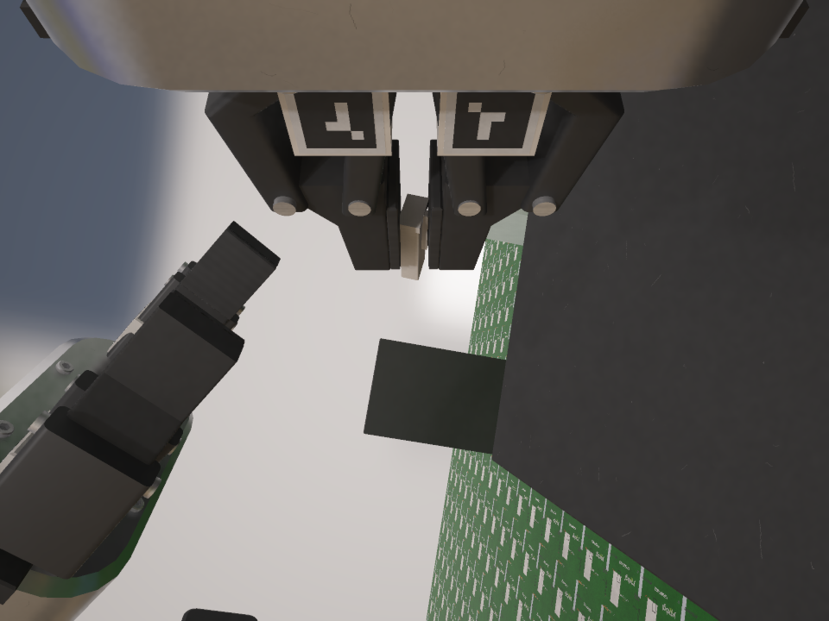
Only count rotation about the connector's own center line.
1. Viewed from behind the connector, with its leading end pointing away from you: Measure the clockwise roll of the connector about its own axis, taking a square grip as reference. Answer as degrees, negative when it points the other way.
14

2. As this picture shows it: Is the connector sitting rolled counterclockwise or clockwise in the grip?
Clockwise

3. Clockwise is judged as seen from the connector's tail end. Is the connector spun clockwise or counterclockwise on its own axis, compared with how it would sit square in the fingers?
Clockwise

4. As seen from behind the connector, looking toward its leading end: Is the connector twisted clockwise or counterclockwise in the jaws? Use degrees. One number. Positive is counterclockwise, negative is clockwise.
-14
